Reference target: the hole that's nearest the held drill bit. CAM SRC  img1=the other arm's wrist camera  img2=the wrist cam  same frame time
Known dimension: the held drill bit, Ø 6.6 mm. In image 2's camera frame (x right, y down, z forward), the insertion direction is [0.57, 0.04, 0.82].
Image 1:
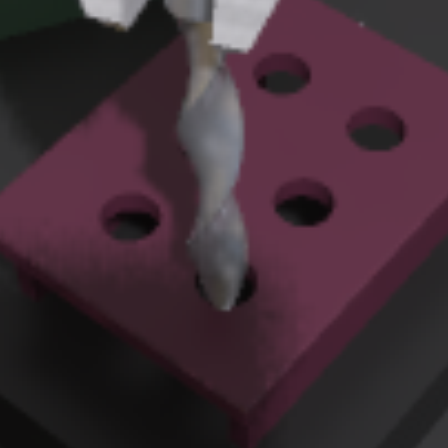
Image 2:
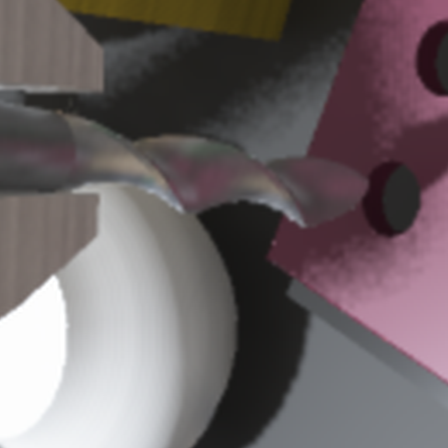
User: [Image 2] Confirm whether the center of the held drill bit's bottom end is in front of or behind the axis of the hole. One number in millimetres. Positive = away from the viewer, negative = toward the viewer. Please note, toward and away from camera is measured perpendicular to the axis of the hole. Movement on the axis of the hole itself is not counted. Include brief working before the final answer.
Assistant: Image 2: leading end at (342, 197), hole at (391, 198)
Image 1: leading end at (218, 289), hole at (226, 280)
Let g be the gap along the axis, d the offset away from image 2's camera, and s the offset downward in image 2
s ≈ 0.0 mm
In image 2 it looks 4.6 mm out along the axis: 0.63 g + 0.77 d = 4.6
In image 1 it looks -1.0 mm out along the axis: 0.58 g - 0.79 d - 0.2 s = -1.0
Solving: g = 3.0 mm, d = 3.5 mm
Answer: 3.5
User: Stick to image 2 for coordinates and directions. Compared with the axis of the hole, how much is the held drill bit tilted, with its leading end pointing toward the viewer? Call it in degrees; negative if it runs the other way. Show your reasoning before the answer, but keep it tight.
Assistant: If it were straight, the held drill bit would be seen about 41° from end-on
It's seen about 36° from end-on
Its rear end leans 41 - 36 = 5° toward the viewer, so its leading end points away from the viewer
Answer: -5
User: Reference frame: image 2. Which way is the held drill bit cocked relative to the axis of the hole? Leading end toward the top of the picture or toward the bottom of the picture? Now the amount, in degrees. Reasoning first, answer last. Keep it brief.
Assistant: Leading end at (342, 197)
30 mm back along its center line: (123, 165)
If it were straight, that would be at (98, 188)
The difference has a component of 24.1 px toward the top of the picture
At about 12.42 px/mm, that's 24.1 / 12.42 = 1.9 mm
Its rear end leans asin(1.9 / 30) = 4° that way, so its leading end points toward the bottom of the picture
Answer: 4° down
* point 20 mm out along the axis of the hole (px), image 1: (227, 165)
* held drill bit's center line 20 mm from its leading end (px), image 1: (211, 156)
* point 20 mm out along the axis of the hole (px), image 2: (243, 193)
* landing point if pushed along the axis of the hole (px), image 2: (363, 198)
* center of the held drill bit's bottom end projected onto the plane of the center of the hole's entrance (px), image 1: (218, 305)
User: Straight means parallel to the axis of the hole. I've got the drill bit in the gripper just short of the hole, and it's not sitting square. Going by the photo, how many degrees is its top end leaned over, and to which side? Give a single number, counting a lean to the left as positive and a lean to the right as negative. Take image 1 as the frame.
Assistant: 2°
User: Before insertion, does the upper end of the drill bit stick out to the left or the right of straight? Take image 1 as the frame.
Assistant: left
